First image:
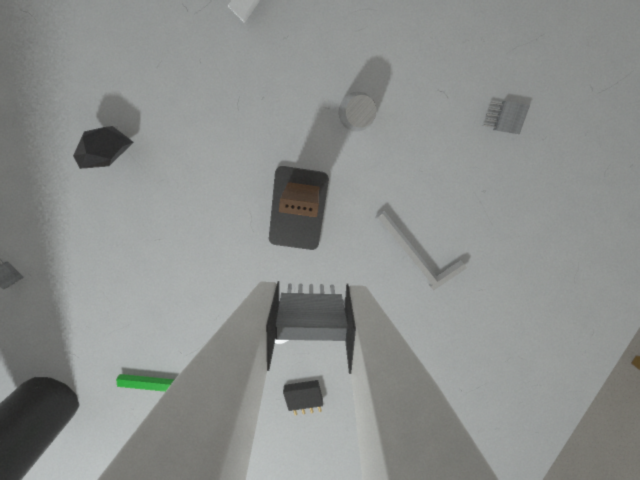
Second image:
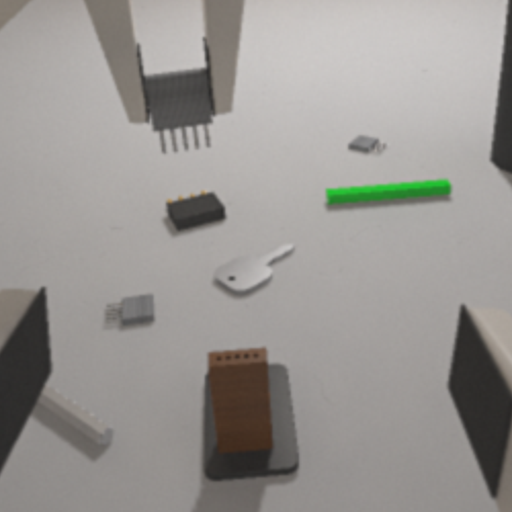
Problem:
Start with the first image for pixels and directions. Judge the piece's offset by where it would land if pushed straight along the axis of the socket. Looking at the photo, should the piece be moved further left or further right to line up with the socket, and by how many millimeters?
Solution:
Further left, 9.9 mm
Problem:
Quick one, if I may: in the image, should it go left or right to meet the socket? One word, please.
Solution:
left
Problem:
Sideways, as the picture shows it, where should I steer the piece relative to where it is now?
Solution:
Further left
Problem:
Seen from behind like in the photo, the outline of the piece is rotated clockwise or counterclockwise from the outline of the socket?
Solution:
counterclockwise
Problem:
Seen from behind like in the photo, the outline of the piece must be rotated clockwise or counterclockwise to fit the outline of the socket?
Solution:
clockwise
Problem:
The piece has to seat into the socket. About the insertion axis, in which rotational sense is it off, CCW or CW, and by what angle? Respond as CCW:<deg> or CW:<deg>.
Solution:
CCW:6
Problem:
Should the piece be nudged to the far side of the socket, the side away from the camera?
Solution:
No
